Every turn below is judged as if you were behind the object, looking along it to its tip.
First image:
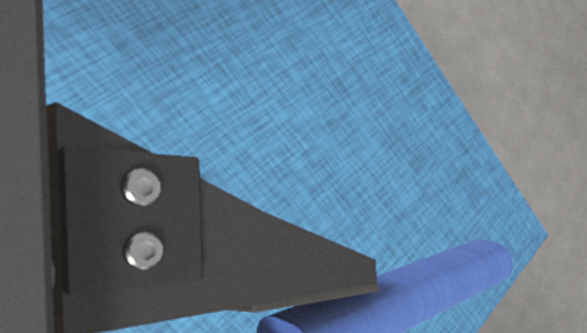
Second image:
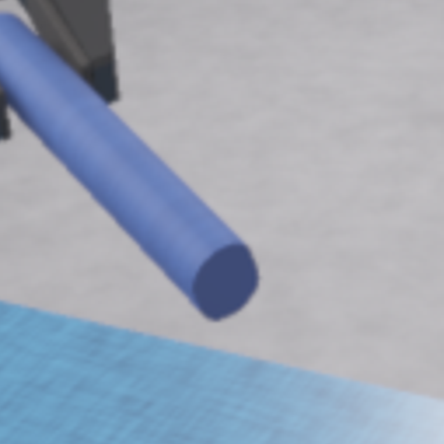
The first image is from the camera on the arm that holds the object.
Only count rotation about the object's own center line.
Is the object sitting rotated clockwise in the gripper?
yes
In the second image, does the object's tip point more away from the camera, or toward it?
toward
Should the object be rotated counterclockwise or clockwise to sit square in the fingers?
counterclockwise
